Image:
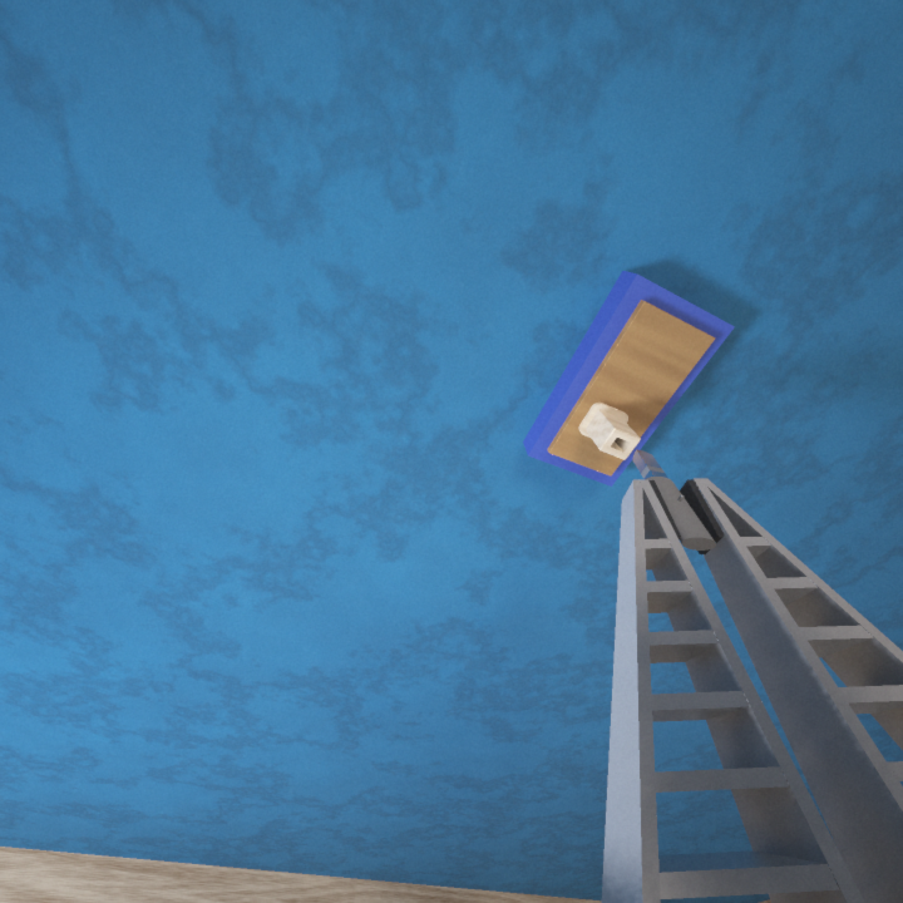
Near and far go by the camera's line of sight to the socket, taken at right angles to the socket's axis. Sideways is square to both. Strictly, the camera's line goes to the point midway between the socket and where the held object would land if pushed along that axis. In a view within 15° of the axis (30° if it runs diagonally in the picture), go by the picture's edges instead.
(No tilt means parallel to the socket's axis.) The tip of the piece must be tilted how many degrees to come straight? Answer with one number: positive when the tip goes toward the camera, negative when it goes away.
-3.8°
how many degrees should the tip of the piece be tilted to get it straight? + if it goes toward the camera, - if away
-3.8°
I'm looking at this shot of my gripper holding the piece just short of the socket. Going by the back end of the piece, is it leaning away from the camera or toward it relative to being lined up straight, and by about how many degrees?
Away from the camera, 3.8°
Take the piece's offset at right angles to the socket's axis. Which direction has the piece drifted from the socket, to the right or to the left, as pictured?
It has drifted to the right.
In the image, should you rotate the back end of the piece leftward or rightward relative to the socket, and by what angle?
Rightward, 4.9°
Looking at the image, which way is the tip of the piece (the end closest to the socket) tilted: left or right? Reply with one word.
right
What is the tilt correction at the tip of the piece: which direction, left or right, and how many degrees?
Left, 4.9°
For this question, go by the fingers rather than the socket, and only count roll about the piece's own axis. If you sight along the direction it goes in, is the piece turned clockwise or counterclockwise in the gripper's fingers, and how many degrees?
Clockwise, 14.0 degrees
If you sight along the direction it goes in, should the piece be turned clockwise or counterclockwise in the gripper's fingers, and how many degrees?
Counterclockwise, 14.0 degrees
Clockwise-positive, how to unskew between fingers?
-14.0°
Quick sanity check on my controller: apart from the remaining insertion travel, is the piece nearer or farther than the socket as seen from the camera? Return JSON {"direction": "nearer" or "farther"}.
{"direction": "nearer"}
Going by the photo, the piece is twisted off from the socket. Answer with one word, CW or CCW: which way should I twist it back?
CW
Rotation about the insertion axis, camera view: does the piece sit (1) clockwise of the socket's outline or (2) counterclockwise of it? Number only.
2
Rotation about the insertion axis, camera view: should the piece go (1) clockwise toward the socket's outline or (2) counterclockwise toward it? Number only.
1
